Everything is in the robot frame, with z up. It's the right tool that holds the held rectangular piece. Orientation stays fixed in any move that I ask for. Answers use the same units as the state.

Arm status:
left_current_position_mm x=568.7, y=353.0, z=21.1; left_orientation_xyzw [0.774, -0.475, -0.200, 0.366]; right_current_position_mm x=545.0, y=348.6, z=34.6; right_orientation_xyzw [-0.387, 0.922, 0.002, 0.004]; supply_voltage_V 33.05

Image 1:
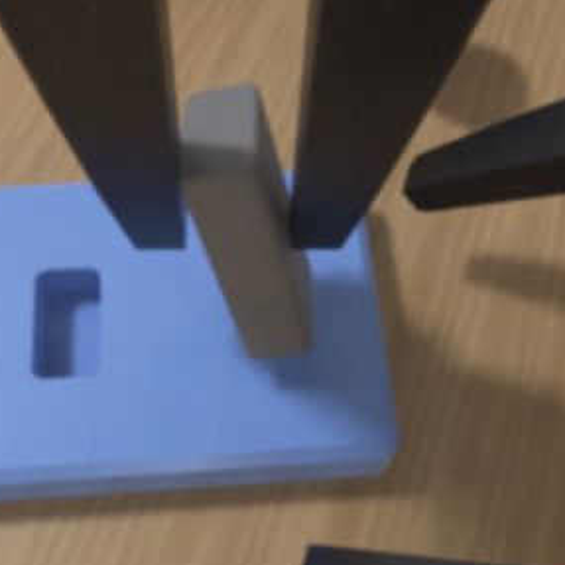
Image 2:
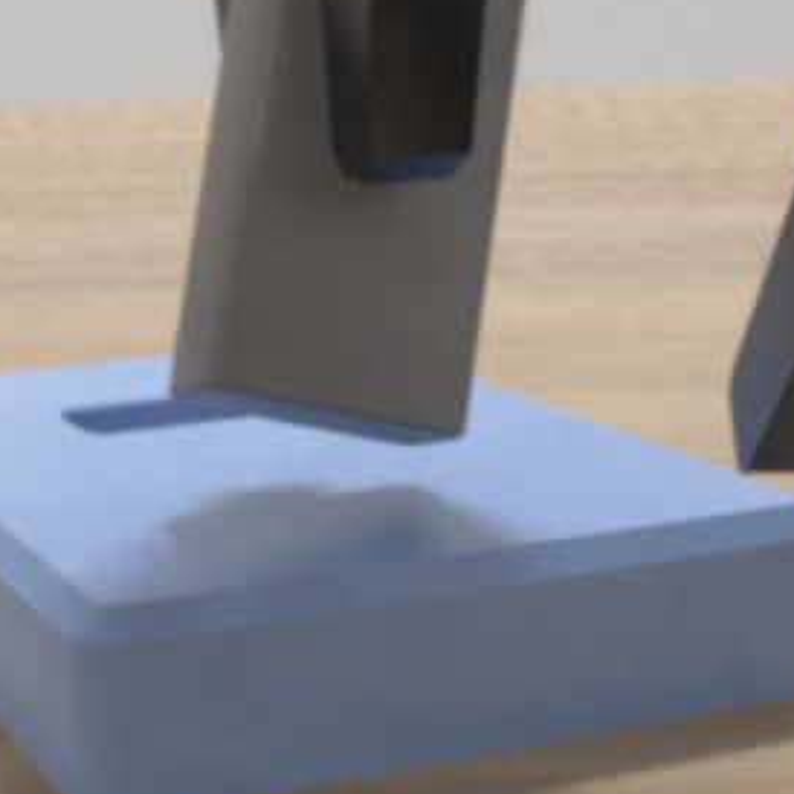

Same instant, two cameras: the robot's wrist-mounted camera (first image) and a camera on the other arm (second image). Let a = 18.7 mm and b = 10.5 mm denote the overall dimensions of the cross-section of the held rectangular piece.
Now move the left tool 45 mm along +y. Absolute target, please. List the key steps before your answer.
Now at x=568.7, y=353.0, z=21.1
Move by x=0.0, y=45.0, z=0.0
x: 568.7 + 0.0 = 568.7
y: 353.0 + 45.0 = 398.0
z: 21.1 + 0.0 = 21.1
Answer: x=568.7, y=398.0, z=21.1
